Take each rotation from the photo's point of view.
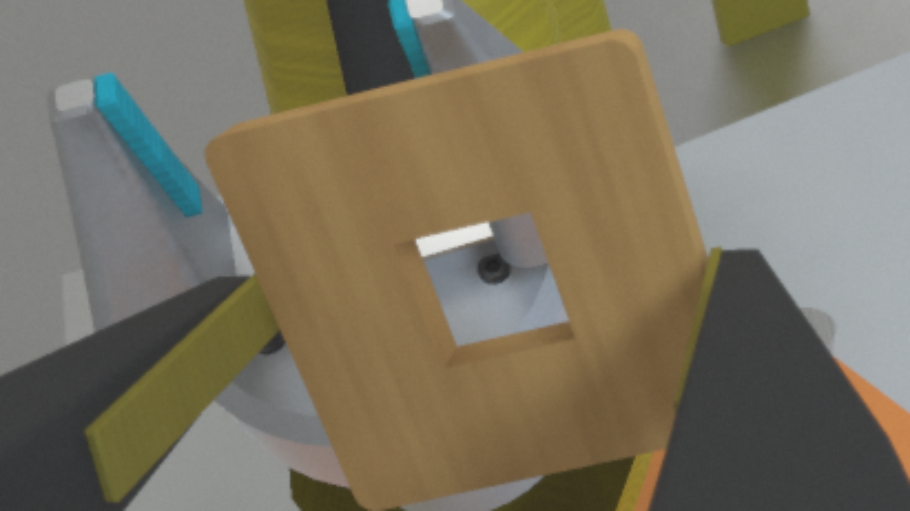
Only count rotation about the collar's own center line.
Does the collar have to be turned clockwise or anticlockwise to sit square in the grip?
Clockwise
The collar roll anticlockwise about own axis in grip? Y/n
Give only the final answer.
Yes
